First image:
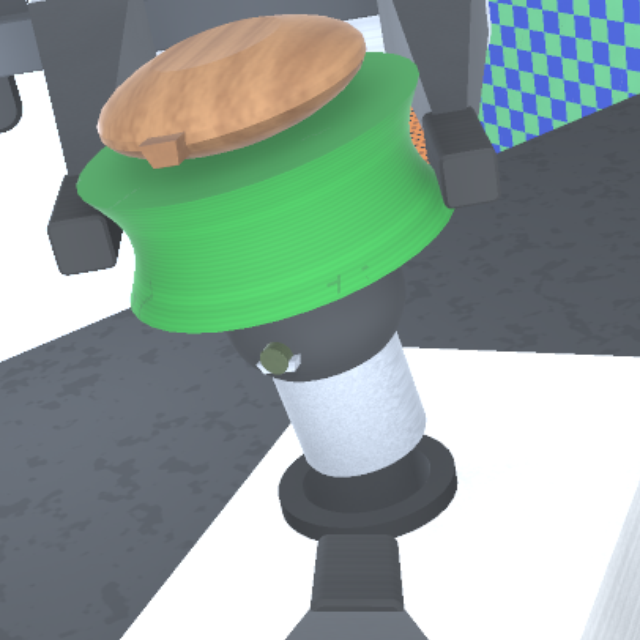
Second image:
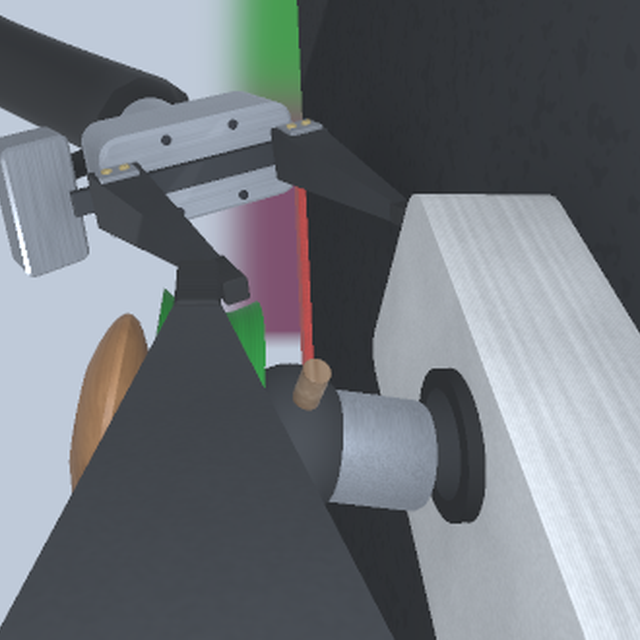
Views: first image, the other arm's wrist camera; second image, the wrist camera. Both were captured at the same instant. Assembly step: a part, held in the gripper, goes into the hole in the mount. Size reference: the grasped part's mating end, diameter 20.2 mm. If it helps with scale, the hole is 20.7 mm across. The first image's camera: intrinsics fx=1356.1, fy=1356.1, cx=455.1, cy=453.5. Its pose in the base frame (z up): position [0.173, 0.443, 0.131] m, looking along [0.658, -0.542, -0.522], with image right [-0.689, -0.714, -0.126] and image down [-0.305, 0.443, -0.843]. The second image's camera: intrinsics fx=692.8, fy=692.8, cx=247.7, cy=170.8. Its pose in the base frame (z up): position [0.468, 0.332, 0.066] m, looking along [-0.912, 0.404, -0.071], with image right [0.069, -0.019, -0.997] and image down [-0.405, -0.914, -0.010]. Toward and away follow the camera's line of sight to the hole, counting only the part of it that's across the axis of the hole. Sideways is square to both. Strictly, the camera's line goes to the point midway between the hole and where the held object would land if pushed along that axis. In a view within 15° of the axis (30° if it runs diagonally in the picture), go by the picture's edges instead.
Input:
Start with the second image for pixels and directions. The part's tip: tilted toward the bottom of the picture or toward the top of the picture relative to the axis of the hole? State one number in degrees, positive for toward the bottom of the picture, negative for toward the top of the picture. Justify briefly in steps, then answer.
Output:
Tip at (417, 454)
50 mm back along its center line: (162, 423)
If it were straight, that would be at (159, 459)
The difference has a component of 36.1 px toward the top of the picture
At about 5.68 px/mm, that's 36.1 / 5.68 = 6.4 mm
Its tail end leans asin(6.4 / 50) = 7° that way, so its tip points toward the bottom of the picture
Answer: 7
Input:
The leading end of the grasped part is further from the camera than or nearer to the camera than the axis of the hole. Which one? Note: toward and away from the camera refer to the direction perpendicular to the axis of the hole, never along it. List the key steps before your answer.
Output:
The second image: tip at (417, 454), hole at (441, 442)
The first image: tip at (367, 440), hole at (366, 475)
Let g be the gap along the axis, d the offset away from the second image's camera, and s the offset downward in the second image
s ≈ 2.1 mm
In the second image it looks 4.7 mm out along the axis: 0.95 g + 0.32 d = 4.7
In the first image it looks 5.5 mm out along the axis: 0.85 g - 0.44 d + 0.29 s = 5.5
Solving: g = 5.3 mm, d = -0.9 mm
Answer: nearer
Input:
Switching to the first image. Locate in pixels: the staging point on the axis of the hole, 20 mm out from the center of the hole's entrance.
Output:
(345, 365)
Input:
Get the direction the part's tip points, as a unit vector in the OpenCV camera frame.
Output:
[0.27, 0.81, 0.53]
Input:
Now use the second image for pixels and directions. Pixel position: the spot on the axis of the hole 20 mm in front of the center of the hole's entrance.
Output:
(341, 444)
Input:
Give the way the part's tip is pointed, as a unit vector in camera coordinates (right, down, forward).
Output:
[0.98, 0.16, 0.10]
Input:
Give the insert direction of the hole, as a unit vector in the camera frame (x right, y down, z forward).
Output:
[1.00, 0.01, 0.07]
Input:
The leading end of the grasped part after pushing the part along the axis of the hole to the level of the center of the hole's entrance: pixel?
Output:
(443, 454)
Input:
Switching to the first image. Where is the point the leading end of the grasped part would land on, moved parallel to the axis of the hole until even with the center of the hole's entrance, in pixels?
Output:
(372, 468)
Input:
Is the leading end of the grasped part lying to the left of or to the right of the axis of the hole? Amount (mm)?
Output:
right, 1.2 mm
